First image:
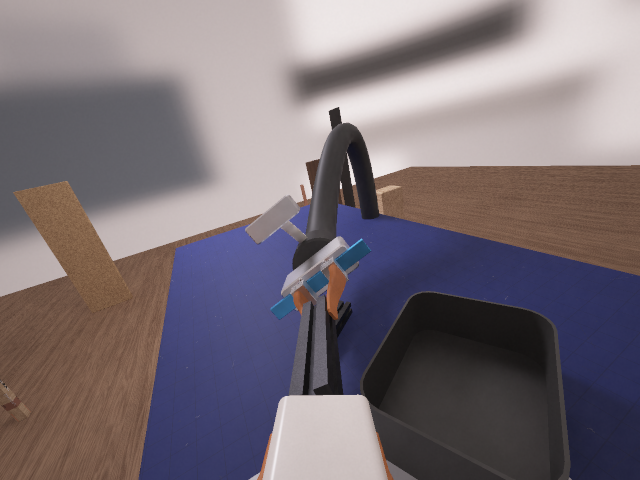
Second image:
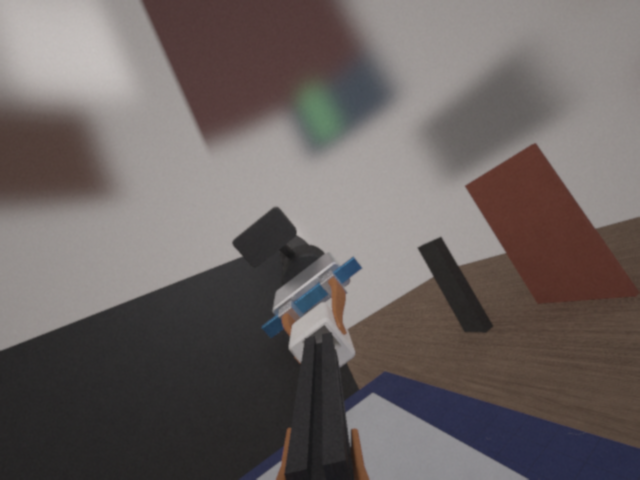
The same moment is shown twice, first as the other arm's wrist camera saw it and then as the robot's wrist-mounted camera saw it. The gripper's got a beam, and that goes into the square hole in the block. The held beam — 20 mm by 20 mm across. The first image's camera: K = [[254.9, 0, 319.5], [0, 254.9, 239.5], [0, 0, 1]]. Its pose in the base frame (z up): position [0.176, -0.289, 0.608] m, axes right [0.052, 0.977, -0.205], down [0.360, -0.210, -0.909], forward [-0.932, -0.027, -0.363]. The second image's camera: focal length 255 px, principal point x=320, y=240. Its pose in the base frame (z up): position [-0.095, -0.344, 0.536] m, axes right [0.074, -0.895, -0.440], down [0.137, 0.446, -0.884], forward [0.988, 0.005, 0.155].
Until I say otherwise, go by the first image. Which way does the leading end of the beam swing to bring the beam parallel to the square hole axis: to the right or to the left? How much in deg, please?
0°
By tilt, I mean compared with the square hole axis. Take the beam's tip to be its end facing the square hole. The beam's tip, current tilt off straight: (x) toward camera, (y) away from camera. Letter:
y
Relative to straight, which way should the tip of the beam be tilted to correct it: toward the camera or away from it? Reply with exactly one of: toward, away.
toward
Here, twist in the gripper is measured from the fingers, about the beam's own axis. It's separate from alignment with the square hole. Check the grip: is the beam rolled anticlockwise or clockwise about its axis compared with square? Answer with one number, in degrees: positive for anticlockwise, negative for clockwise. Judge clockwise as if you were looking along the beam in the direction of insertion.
+13
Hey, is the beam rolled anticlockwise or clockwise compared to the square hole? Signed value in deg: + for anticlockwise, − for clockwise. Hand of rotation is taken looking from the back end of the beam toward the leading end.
-24
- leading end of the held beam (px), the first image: x=317, y=409
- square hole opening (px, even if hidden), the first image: x=316, y=421
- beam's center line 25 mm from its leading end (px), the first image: x=317, y=371
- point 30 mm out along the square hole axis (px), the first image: x=317, y=376
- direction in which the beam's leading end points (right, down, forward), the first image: [0.00, 0.18, -0.98]
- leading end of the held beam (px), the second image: x=321, y=348
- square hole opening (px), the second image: x=321, y=343
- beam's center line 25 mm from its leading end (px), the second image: x=321, y=367
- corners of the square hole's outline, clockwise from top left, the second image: x=301, y=341, x=324, y=324, x=341, y=346, x=319, y=363
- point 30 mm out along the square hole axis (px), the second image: x=324, y=367
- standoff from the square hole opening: 6.6 mm
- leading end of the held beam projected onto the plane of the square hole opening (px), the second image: x=321, y=343
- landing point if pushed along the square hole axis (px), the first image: x=316, y=421
